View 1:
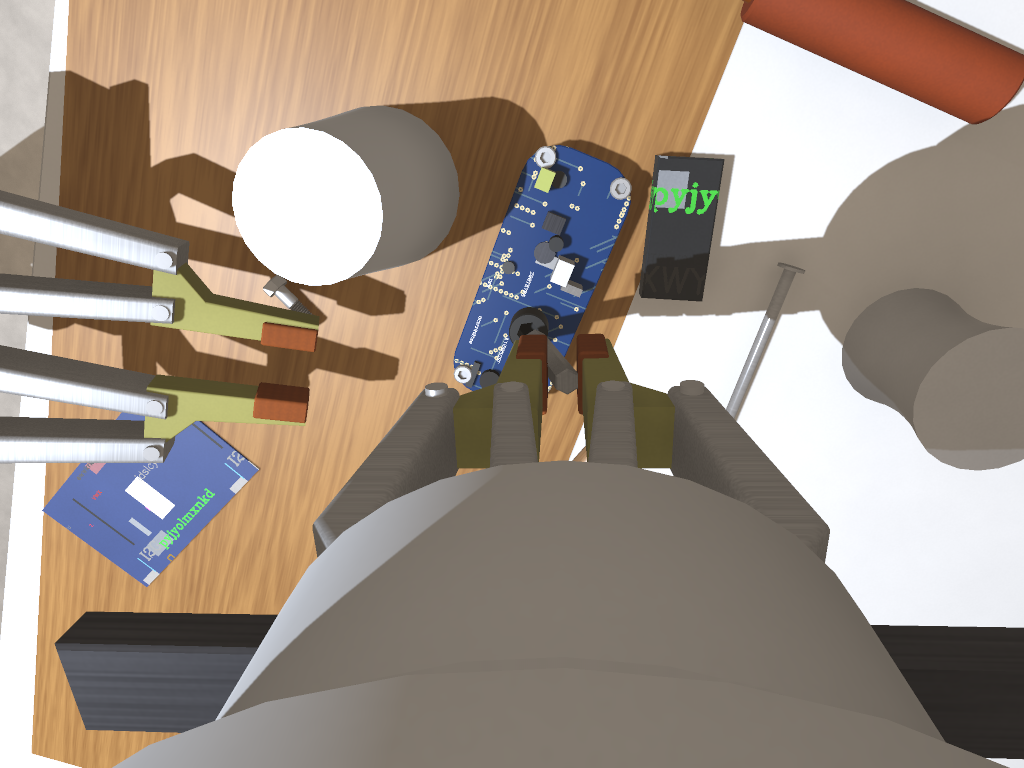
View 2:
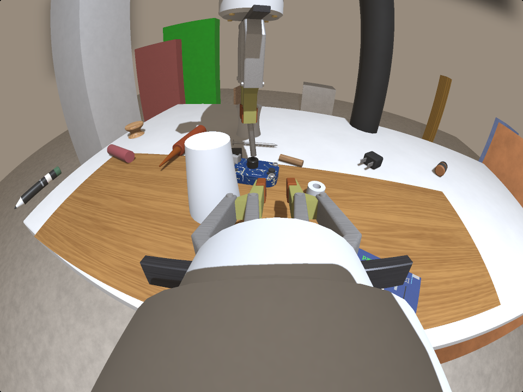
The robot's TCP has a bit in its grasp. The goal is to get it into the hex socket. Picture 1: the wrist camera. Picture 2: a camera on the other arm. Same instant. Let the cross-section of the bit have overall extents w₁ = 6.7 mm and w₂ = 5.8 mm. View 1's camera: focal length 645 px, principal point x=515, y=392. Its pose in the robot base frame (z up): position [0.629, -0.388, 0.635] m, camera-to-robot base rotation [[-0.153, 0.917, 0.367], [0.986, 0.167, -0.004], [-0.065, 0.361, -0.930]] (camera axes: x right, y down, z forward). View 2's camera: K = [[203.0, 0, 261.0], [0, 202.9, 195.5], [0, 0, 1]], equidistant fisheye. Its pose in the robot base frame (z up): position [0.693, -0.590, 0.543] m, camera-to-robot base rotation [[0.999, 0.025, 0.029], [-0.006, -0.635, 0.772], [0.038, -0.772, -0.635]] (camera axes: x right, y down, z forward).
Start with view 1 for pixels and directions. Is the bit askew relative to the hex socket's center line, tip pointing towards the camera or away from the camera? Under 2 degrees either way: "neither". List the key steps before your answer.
Tip at x=535, y=339
50 mm back along its center line: x=564, y=377
If it were straight, that would be at x=528, y=395
The difference has a component of 21.6 px towards the camera
At about 3.72 px/mm, that's 21.6 / 3.72 = 5.8 mm
Its back end leans asin(5.8 / 50) = 7° that way, so its tip points away from the camera
=> away
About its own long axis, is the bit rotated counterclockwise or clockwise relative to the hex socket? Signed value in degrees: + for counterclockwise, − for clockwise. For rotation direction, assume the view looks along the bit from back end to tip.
23
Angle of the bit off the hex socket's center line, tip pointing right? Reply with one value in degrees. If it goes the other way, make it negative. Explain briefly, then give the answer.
Tip at x=535, y=339
50 mm back along its center line: x=564, y=377
If it were straight, that would be at x=528, y=395
The difference has a component of 33.0 px right
At about 3.98 px/mm, that's 33.0 / 3.98 = 8.3 mm
Its back end leans asin(8.3 / 50) = 10° that way, so its tip points left
=> -10
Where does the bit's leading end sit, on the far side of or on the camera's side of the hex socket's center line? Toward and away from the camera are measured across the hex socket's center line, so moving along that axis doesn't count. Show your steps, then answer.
View 1: tip at x=535, y=339, hex socket at x=528, y=332
View 2: tip at x=253, y=156, hex socket at x=252, y=159
Let g be the gap along the axis, d the offset away from view 1's camera, and s the offset to the right in view 1
s ≈ 2.5 mm
In view 1 it looks 1.6 mm out along the axis: 0.28 g + 0.96 d - 0.02 s = 1.6
In view 2 it looks 3.7 mm out along the axis: 0.87 g + 0.49 s = 3.7
Solving: g = 2.8 mm, d = 0.9 mm
=> far side
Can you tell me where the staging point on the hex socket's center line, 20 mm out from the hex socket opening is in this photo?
x=525, y=351
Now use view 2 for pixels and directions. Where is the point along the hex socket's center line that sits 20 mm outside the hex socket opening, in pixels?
x=253, y=143
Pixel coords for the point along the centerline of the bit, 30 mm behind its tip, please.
x=251, y=130
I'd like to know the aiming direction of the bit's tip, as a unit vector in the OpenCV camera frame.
[0.08, 0.86, 0.50]
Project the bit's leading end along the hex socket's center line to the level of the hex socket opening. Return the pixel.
x=253, y=158
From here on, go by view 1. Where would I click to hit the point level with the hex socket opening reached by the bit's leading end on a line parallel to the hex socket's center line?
x=535, y=336
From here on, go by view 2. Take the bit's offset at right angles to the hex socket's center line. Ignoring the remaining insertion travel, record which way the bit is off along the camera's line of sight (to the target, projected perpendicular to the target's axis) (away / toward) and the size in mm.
Away, 2.6 mm
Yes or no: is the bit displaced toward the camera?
No
